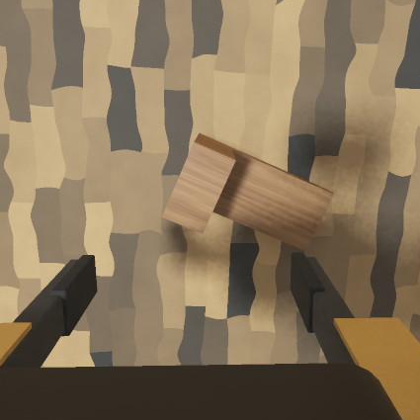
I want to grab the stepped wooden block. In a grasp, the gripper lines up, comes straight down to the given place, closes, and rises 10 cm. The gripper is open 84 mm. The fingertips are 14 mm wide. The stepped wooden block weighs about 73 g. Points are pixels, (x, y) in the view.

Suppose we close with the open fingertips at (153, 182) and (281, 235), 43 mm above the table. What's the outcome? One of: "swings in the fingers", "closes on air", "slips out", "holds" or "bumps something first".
holds
